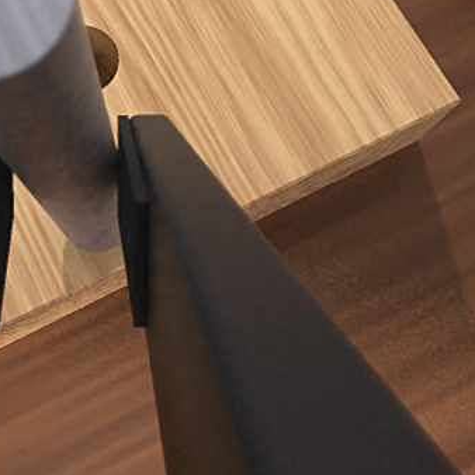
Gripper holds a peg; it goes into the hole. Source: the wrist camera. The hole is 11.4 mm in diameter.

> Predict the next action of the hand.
Tilt the peg's rear end 4 degrees to the right and 3 degrees further from the camera, pivoting on its bottom. Shift the peg 1 mm to the left and 25 mm further from the camera. Then guide it straight in.
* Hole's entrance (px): [81, 59]
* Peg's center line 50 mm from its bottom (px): [52, 129]
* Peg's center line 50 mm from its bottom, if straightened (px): [95, 96]
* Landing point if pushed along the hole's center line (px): [96, 220]
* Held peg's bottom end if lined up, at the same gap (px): [81, 51]
